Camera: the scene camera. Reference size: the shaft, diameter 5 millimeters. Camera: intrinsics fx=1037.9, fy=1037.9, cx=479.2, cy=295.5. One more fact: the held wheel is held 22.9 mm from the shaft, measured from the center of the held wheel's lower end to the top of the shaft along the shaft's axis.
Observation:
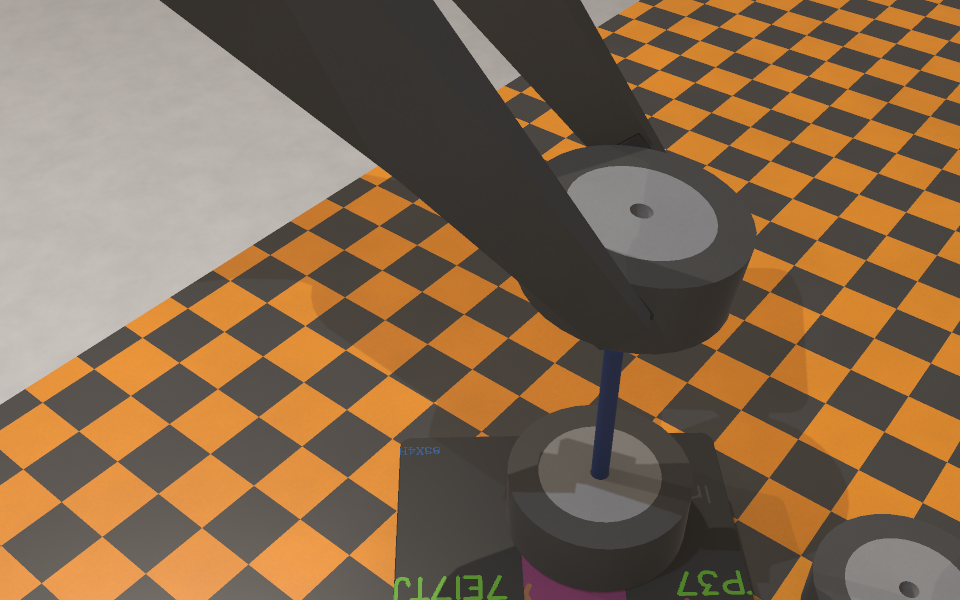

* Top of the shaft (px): (613, 348)
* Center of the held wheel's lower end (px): (622, 278)
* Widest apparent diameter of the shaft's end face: 20 px
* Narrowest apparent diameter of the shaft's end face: 13 px
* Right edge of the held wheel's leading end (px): (731, 300)
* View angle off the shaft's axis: 47°
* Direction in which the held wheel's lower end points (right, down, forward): [-0.12, 0.74, 0.67]
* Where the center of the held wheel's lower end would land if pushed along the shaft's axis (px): (614, 349)
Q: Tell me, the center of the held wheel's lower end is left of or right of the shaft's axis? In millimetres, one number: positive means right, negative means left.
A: 0.2
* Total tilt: 7°
